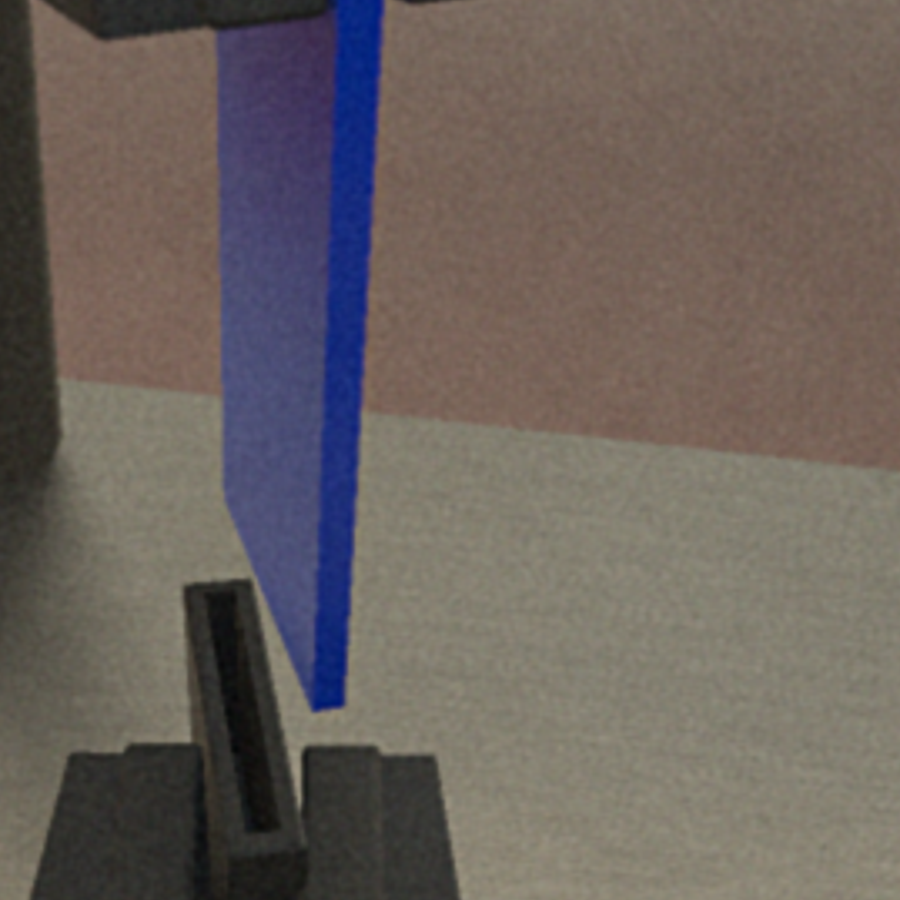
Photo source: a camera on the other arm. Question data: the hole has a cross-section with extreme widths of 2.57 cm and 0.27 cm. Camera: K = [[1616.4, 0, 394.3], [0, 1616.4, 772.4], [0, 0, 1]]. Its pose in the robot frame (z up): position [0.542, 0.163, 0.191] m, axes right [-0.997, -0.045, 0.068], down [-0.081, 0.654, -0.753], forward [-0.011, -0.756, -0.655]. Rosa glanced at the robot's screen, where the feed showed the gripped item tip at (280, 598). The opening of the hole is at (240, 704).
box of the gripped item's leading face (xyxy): [223, 496, 345, 715]
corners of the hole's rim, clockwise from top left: (203, 592), (235, 589), (282, 830), (245, 835)
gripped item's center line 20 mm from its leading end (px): (284, 358)
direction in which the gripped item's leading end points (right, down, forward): [-0.06, 0.70, 0.71]
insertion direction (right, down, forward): [-0.06, 0.64, 0.77]
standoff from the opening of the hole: 11.1 mm
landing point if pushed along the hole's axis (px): (279, 699)
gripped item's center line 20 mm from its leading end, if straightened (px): (282, 374)

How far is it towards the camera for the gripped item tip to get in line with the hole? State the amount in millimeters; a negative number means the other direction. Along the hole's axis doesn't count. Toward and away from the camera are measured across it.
0.6

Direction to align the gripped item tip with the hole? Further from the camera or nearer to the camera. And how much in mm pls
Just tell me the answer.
nearer, 0.6 mm

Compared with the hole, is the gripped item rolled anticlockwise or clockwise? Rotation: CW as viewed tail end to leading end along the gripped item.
anticlockwise

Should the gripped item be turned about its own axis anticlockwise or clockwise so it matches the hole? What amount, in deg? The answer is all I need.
clockwise, 6.4°

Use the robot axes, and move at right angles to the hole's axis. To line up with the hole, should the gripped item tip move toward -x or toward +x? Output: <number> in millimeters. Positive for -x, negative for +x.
-3.0

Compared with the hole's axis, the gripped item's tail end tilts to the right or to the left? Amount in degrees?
right, 0.4°

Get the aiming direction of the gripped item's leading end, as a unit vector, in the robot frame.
[0.00, -0.07, -1.00]

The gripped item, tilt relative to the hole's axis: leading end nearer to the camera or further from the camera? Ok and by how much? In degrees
nearer, 5.1°

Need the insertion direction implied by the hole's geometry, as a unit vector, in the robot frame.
[0.00, -0.16, -0.99]
